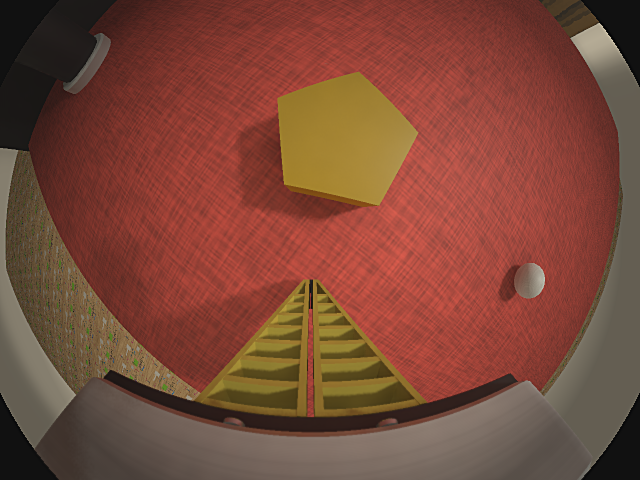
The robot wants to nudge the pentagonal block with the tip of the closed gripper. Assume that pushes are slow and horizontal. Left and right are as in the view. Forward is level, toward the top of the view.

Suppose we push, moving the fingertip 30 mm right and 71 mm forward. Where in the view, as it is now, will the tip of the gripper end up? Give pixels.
[360, 169]

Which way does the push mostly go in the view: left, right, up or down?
up

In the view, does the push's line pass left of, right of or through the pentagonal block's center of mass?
Right of it

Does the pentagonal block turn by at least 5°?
Yes

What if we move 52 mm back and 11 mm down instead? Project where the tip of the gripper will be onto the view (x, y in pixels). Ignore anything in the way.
[312, 345]
